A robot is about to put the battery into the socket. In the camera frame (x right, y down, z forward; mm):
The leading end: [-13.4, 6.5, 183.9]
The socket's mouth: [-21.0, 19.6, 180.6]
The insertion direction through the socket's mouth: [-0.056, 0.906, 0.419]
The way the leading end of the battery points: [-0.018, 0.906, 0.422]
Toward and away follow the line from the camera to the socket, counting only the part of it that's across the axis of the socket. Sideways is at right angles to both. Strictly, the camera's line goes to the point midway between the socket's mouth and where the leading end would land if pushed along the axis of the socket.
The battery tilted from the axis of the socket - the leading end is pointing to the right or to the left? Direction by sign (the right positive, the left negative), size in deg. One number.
2
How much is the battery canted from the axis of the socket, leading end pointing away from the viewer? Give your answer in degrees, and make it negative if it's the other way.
0
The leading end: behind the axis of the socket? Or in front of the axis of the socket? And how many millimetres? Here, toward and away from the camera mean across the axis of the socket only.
behind, 8 mm
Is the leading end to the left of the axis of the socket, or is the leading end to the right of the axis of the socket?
right
